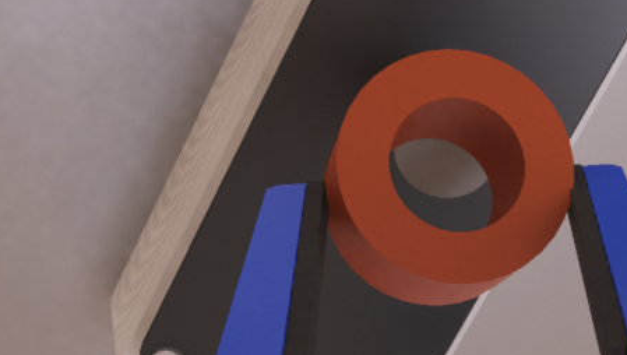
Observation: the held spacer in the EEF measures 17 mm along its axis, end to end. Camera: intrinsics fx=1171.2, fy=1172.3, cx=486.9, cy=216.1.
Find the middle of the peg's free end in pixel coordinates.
[447, 146]
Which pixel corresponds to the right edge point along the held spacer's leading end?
[535, 198]
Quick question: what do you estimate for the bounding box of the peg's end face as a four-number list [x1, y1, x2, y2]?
[393, 94, 500, 197]
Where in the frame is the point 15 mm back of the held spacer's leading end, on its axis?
[454, 169]
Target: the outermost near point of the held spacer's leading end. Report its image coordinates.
[415, 95]
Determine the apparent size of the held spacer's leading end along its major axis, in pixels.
216 px
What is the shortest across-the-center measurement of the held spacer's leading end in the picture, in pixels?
205 px
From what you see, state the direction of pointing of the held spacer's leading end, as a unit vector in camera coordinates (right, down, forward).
[-0.22, 0.22, 0.95]
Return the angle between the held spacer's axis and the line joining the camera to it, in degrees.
17 degrees
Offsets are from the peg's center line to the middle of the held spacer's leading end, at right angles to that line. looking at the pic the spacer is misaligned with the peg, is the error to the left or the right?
to the left
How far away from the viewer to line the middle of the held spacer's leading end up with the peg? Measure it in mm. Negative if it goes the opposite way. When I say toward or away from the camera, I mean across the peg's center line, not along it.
-3
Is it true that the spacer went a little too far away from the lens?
Yes
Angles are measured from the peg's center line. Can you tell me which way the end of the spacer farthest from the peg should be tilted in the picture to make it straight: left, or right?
Left
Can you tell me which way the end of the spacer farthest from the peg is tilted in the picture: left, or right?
Right
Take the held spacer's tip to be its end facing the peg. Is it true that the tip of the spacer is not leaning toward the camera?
Yes
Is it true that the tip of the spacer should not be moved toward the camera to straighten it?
No
